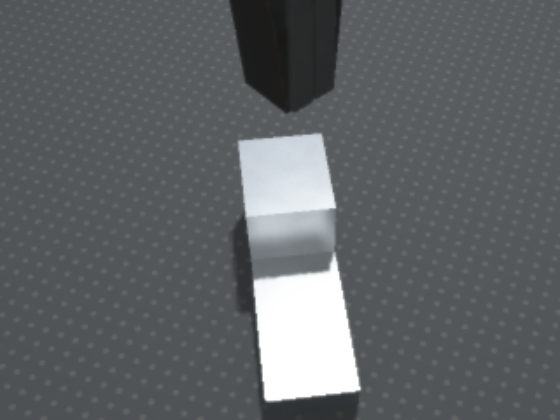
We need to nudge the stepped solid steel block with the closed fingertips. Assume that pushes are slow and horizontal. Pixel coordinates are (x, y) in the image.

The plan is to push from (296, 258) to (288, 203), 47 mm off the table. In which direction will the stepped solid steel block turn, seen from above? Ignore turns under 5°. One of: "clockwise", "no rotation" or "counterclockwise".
no rotation
